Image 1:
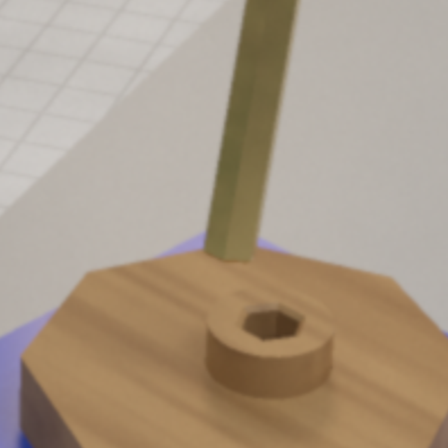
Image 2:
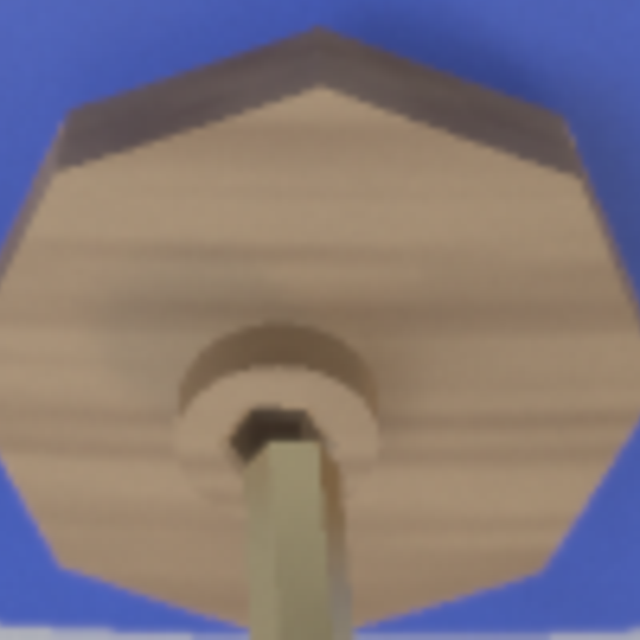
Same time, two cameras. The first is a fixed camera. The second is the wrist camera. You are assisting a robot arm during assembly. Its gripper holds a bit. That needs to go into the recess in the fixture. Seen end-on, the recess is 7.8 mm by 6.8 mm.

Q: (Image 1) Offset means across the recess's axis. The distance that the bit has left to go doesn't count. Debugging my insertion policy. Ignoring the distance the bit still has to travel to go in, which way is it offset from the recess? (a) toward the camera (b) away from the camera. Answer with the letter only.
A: a

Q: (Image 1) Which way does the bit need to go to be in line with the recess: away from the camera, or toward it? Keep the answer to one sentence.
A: It needs to go away from the camera.

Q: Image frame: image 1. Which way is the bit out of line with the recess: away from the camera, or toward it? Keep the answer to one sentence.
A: It is out of line toward the camera.

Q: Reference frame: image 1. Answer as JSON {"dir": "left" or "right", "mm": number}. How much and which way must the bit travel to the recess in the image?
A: {"dir": "right", "mm": 6}

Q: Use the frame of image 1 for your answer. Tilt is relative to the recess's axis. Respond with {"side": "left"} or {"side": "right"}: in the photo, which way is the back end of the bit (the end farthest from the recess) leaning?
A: {"side": "right"}

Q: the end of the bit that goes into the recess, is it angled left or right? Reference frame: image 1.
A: left

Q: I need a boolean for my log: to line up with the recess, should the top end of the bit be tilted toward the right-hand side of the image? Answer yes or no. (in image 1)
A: no

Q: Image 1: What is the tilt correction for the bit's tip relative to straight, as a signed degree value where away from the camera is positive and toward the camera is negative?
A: +13.0°
